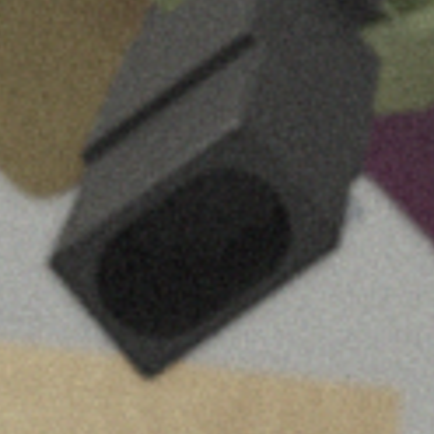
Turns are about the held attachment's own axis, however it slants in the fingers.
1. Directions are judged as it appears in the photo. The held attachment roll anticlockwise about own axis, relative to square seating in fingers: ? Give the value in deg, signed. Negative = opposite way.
-5
